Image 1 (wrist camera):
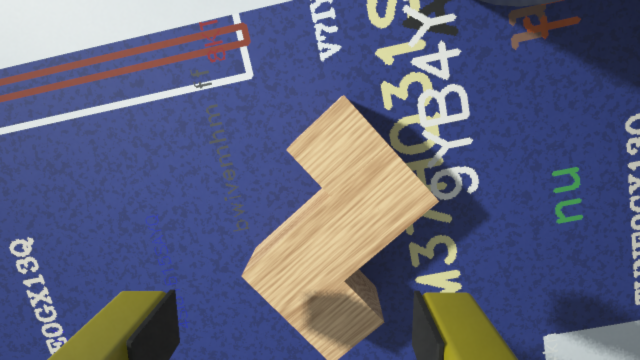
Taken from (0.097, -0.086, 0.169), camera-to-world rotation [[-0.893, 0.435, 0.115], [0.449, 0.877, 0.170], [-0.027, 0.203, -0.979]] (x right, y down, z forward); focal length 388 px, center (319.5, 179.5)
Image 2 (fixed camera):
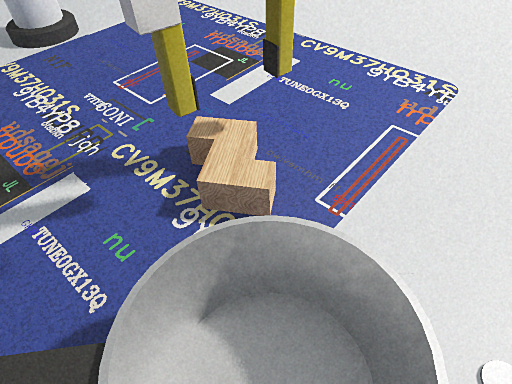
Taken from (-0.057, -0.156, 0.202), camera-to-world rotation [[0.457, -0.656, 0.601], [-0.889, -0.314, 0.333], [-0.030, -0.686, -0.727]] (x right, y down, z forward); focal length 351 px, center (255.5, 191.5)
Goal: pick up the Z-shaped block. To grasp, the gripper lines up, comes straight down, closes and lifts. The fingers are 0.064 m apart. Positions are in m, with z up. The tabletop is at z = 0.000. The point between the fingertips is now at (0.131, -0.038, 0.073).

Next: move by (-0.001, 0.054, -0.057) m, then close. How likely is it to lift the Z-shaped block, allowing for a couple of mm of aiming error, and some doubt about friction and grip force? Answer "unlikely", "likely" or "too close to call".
unlikely

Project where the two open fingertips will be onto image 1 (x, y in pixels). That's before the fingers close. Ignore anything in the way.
(292, 344) and (438, 345)
